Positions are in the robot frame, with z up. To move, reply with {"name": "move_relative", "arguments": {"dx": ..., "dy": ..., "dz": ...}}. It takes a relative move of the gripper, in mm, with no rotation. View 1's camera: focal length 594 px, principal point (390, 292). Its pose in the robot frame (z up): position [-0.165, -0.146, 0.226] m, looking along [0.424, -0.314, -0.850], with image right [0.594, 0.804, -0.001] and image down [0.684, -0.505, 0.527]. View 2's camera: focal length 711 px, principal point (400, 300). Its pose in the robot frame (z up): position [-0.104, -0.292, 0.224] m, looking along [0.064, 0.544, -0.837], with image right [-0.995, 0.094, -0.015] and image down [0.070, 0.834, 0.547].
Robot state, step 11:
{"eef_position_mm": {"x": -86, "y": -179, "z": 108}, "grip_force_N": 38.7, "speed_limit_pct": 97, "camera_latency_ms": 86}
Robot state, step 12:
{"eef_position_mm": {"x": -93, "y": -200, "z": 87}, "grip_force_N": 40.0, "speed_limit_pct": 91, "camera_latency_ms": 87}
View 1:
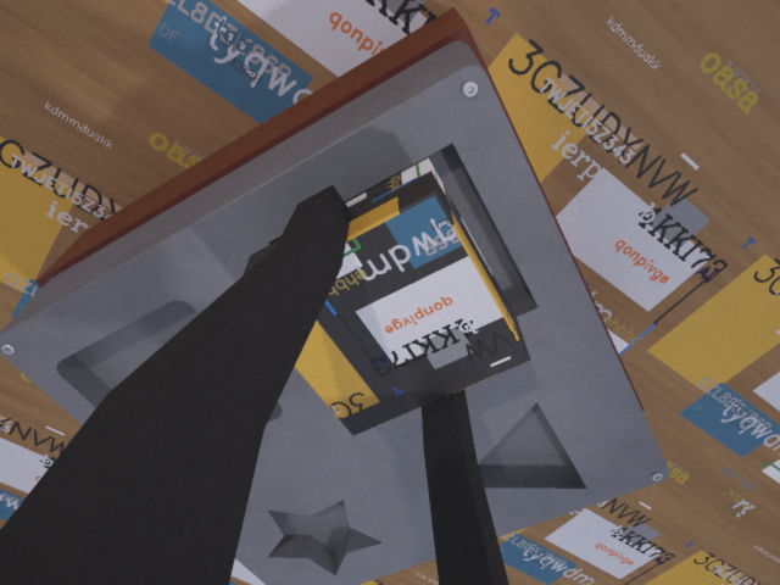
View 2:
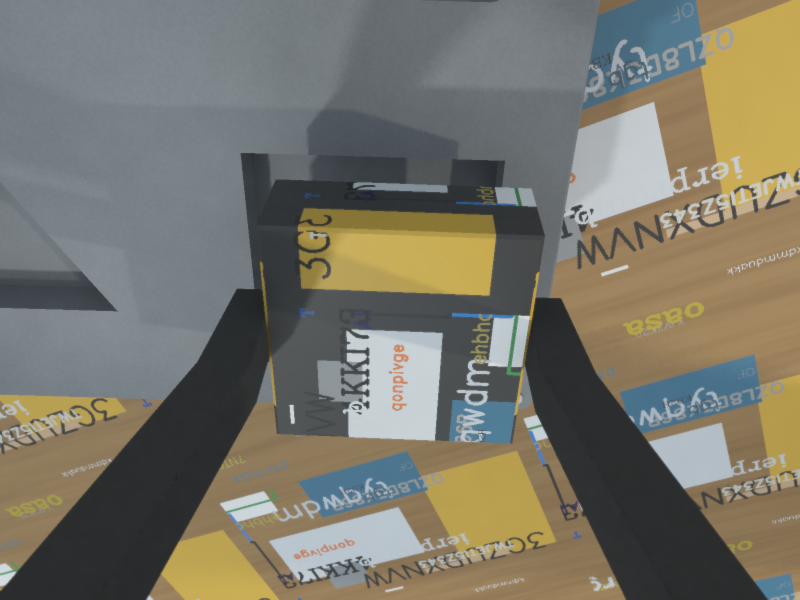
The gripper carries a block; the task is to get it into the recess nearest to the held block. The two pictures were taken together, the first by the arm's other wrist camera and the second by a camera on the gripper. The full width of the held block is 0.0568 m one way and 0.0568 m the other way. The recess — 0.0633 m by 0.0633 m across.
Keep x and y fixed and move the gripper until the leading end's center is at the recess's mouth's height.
{"name": "move_relative", "arguments": {"dx": 0, "dy": 0, "dz": -14}}
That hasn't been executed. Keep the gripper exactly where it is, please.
{"name": "move_relative", "arguments": {"dx": 0, "dy": 0, "dz": 0}}
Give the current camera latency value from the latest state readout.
87 ms
